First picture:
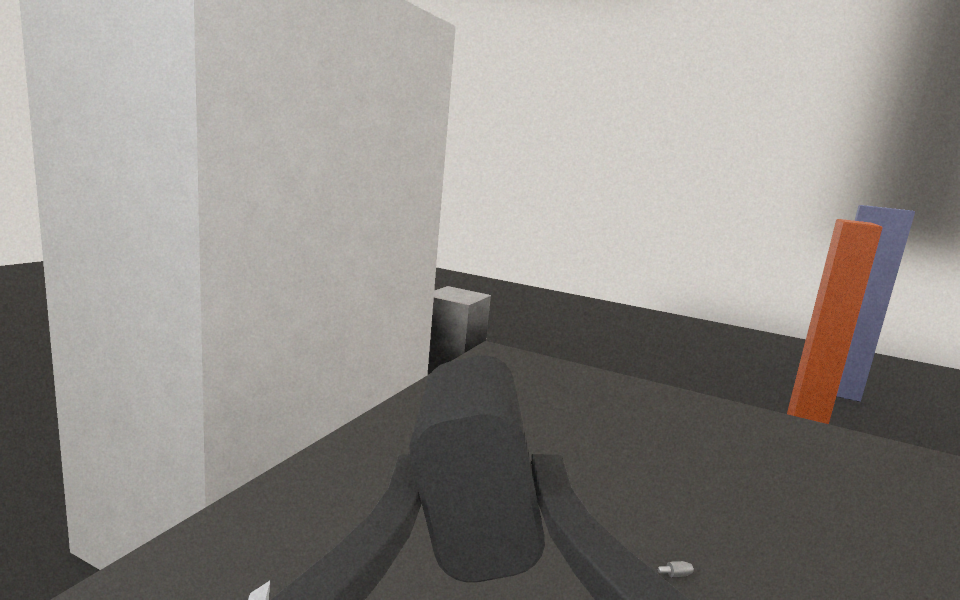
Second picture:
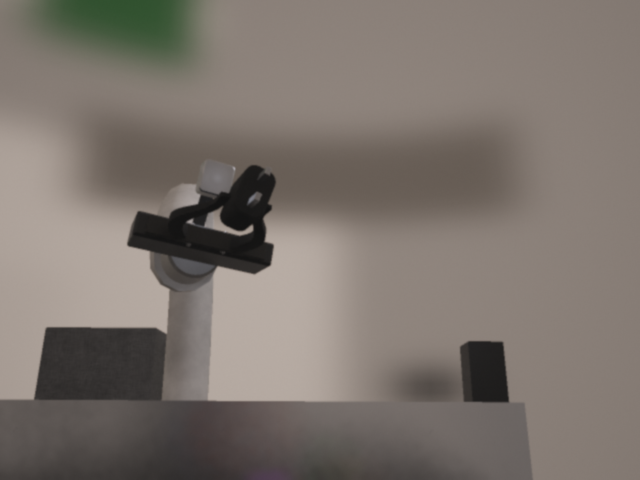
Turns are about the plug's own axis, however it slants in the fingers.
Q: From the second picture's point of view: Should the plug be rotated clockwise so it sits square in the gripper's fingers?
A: No
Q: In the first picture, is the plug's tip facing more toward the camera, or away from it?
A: Away
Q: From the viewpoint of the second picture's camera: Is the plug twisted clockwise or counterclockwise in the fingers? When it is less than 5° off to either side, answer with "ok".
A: Clockwise
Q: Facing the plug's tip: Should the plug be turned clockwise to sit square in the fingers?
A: No
